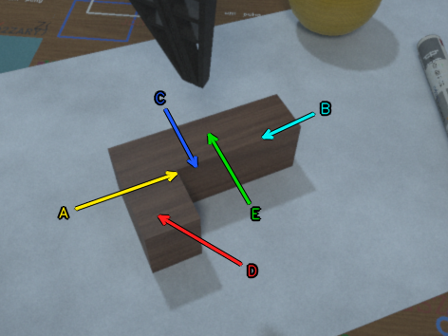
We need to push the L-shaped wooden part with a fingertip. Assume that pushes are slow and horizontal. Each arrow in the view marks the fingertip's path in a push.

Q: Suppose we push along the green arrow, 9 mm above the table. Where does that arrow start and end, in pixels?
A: From (249, 202) to (209, 134)

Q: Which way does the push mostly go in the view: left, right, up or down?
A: up

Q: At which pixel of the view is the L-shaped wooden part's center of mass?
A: (197, 172)

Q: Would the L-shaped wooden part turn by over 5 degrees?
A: Yes.
